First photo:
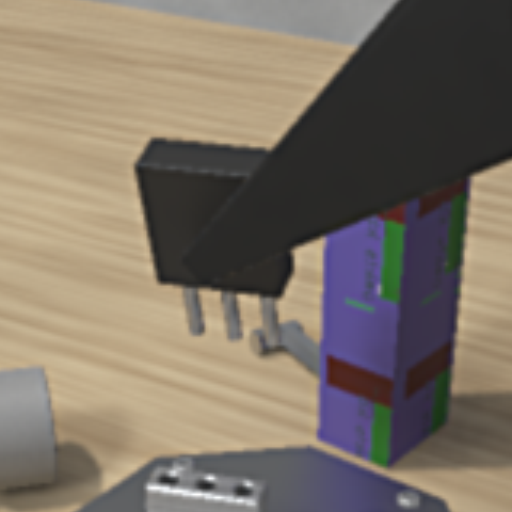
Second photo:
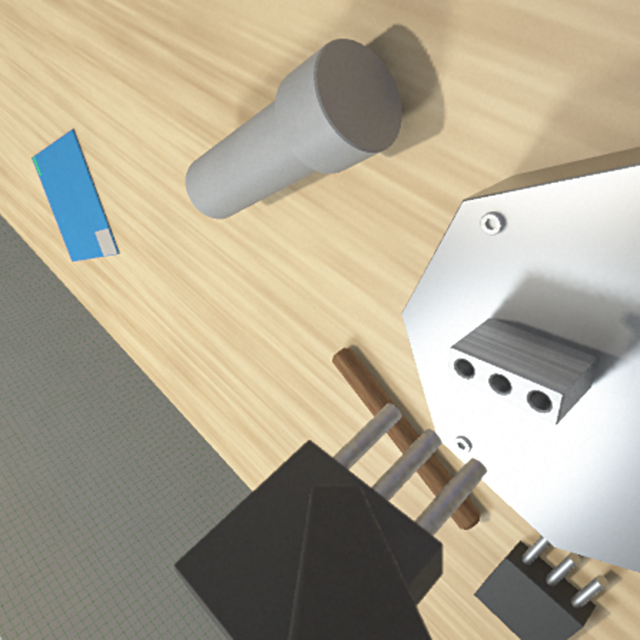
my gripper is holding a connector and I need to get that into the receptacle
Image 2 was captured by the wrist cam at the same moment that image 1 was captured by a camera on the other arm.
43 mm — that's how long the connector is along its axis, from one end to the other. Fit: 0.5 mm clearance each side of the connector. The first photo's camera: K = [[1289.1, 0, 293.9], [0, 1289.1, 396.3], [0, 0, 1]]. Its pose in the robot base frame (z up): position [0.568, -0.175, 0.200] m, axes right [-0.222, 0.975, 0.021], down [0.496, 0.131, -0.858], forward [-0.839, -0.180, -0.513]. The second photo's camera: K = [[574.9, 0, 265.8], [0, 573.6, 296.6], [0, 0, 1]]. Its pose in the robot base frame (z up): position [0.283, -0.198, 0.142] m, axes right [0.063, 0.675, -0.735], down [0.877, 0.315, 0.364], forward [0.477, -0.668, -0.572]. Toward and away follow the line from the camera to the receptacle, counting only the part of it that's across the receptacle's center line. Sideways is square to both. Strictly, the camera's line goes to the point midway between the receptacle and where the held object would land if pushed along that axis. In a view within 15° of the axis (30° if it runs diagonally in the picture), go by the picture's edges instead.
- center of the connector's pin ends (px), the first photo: (235, 336)
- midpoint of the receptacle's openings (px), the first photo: (206, 483)
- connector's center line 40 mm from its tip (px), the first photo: (209, 168)
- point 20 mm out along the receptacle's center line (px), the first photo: (205, 400)
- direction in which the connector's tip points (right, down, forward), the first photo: [0.08, 0.72, 0.69]
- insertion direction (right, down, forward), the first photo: [-0.02, 0.86, 0.51]
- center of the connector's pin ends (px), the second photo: (434, 436)
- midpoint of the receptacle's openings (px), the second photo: (500, 384)
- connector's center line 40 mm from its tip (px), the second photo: (249, 632)
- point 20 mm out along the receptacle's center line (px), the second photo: (445, 433)
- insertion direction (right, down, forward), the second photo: [0.74, -0.36, 0.57]
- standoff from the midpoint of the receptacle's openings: 30.5 mm
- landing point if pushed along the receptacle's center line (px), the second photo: (525, 356)
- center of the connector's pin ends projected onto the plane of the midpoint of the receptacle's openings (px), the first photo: (235, 463)
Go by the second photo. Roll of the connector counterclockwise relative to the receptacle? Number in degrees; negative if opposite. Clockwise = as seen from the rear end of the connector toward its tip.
-4
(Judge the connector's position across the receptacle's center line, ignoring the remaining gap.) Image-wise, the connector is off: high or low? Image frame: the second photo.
High
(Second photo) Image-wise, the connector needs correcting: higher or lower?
Lower
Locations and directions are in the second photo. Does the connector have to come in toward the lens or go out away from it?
out
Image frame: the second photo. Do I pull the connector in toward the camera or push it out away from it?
Push it out away from the camera, 9.5 mm.
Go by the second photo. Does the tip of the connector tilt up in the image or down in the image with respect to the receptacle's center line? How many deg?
up, 4°
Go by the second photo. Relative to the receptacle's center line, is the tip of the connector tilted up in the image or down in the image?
up
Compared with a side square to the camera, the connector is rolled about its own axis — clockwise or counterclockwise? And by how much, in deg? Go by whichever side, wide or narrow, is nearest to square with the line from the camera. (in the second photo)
counterclockwise, 22°
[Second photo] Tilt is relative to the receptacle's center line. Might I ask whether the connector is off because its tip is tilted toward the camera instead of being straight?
Yes
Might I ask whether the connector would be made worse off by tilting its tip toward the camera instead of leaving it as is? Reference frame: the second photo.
Yes
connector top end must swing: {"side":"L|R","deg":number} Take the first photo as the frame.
{"side":"R","deg":7}
